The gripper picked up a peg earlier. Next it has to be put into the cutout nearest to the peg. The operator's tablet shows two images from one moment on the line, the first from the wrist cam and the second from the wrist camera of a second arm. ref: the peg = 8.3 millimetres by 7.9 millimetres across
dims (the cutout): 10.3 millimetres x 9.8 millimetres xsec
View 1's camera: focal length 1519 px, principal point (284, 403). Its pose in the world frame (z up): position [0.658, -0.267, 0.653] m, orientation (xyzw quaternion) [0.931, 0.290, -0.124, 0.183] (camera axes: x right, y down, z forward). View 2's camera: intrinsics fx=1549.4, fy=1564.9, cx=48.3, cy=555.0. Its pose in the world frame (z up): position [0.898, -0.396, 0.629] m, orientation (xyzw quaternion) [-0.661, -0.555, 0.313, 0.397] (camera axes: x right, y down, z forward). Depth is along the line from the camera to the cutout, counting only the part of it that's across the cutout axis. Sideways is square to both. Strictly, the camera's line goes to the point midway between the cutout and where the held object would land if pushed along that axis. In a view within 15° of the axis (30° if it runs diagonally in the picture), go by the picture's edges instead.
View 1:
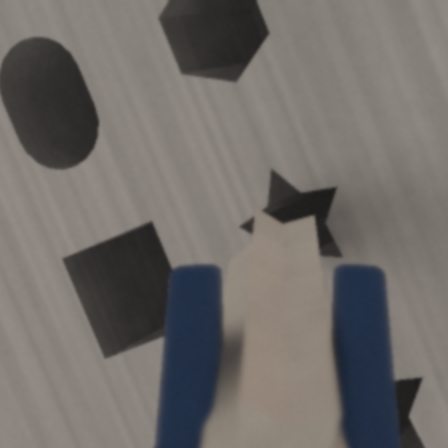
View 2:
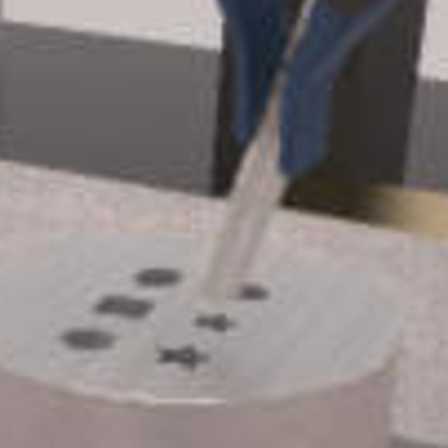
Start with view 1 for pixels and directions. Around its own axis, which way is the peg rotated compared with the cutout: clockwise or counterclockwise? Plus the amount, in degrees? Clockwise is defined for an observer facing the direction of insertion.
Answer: Counterclockwise, 4°
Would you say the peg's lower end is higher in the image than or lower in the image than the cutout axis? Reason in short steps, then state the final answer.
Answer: Leading end at (279, 251), cutout at (294, 224)
Gap along the axis ≈ 6.2 mm
Pushed straight in, it lands at (302, 238)
Its miss has a component of 16.7 px down in the image
Scale that way ≈ 11.16 px/mm
Offset = 16.7 / 11.16 = 1.5 mm
=> Lower
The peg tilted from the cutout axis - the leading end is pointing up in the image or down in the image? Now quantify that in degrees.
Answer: Up, 10°
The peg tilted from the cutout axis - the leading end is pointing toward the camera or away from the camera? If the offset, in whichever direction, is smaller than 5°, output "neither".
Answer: Away
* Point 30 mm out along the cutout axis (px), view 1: (156, 291)
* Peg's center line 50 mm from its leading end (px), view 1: (279, 430)
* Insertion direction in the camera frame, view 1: [0.34, -0.27, 0.90]
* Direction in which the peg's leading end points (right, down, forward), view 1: [0.00, -0.29, 0.96]
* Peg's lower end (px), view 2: (215, 293)
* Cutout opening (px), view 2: (214, 322)
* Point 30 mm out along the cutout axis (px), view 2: (227, 163)
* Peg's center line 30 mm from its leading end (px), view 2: (271, 152)
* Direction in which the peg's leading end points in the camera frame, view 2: [-0.25, 0.69, 0.68]
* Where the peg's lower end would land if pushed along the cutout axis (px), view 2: (213, 325)
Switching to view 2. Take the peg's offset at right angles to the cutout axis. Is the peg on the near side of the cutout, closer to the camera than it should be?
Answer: Yes
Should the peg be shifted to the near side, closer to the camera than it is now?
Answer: No
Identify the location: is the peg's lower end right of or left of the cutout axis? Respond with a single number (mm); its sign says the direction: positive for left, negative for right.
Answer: +0.2
